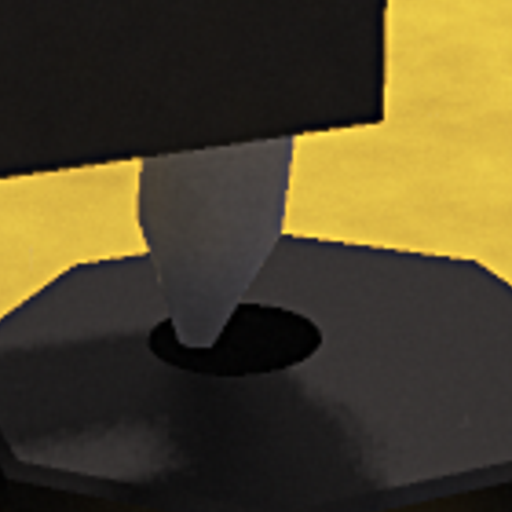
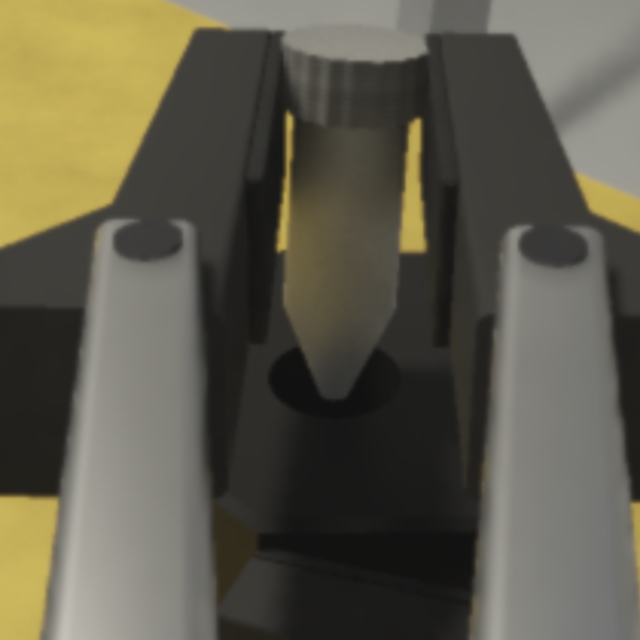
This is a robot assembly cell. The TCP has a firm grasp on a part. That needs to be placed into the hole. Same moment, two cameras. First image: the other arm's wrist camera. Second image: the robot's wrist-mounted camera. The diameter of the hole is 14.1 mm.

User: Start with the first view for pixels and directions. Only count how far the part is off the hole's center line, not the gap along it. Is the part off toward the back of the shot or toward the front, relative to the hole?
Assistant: Toward the front
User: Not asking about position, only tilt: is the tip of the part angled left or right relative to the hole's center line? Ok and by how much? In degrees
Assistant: 8° left
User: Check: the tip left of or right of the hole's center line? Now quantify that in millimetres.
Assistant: 3.1 mm left
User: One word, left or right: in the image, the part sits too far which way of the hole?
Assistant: left
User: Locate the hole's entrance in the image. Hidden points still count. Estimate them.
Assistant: (234, 338)
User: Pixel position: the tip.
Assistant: (196, 340)
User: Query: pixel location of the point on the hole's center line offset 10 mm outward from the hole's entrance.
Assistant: (232, 221)
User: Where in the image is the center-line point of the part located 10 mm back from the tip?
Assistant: (209, 223)
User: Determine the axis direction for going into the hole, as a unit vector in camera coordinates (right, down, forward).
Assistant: [0.01, 0.88, 0.48]
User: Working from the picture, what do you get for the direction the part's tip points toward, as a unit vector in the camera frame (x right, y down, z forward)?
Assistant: [-0.13, 0.87, 0.47]
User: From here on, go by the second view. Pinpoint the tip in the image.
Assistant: (333, 393)
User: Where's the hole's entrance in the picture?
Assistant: (335, 376)
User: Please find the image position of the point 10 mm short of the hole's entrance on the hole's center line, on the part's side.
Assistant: (336, 296)
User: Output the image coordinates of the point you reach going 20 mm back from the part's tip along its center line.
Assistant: (345, 213)
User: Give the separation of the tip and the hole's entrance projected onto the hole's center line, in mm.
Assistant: 0.3
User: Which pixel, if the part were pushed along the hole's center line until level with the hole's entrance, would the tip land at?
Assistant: (333, 395)
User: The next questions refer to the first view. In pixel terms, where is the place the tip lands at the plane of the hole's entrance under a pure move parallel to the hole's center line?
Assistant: (196, 344)
